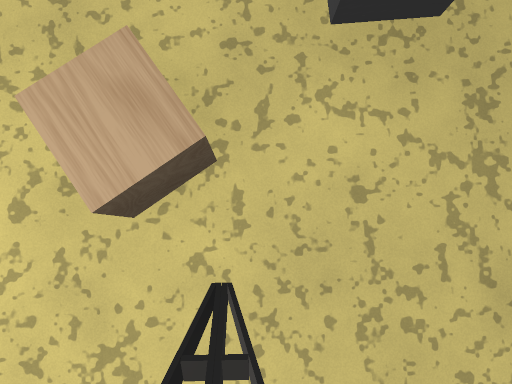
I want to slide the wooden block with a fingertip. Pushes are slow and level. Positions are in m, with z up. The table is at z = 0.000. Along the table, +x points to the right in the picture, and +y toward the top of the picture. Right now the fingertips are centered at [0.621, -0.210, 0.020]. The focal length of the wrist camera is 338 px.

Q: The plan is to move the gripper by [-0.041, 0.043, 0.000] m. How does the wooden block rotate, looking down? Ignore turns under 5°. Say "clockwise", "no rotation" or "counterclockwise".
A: clockwise

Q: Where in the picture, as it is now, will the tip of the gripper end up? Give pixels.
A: [113, 171]
